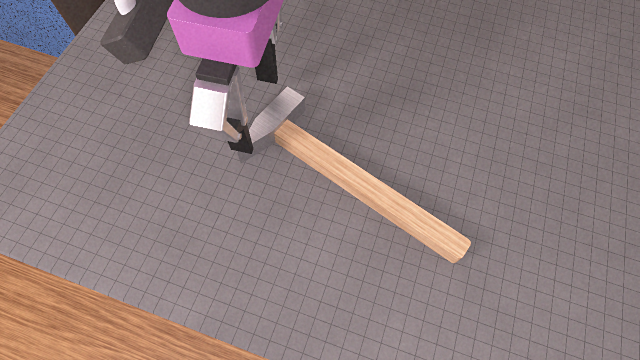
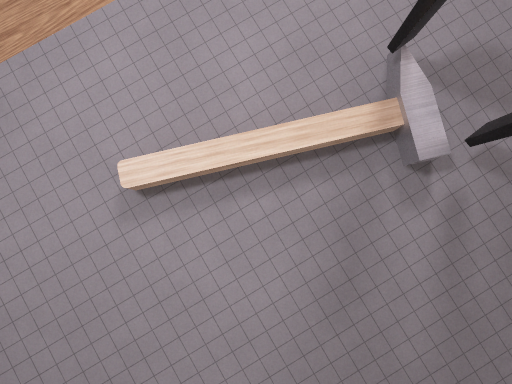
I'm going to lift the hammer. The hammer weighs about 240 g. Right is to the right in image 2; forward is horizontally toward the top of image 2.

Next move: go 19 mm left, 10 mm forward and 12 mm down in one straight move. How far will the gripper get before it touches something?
About 13 mm
